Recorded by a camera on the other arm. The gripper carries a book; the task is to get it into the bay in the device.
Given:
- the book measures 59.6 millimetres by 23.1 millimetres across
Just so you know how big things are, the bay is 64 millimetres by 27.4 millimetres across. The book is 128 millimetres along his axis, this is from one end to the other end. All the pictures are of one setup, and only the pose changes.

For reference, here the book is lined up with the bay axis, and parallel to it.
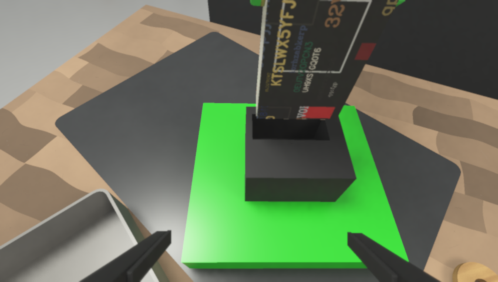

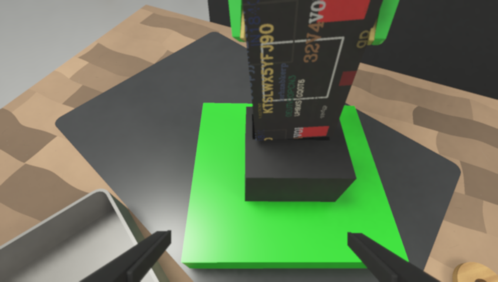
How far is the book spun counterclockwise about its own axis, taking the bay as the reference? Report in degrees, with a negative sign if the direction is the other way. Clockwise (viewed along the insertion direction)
0
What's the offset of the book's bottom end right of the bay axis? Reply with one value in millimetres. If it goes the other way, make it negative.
2.1
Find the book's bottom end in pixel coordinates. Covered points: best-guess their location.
(292, 127)
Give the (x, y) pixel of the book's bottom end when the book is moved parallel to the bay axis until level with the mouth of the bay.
(290, 133)

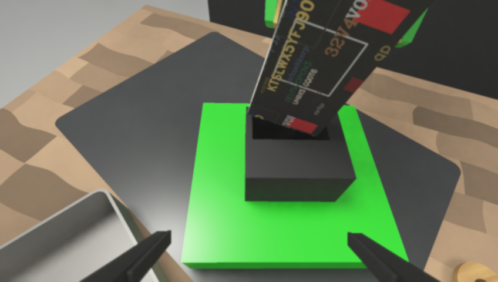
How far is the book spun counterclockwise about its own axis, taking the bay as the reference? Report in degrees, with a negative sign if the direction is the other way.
-13
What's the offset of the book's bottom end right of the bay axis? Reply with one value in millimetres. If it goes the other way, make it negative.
-7.1
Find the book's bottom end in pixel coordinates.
(283, 115)
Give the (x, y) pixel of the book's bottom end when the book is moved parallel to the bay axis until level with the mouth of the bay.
(282, 121)
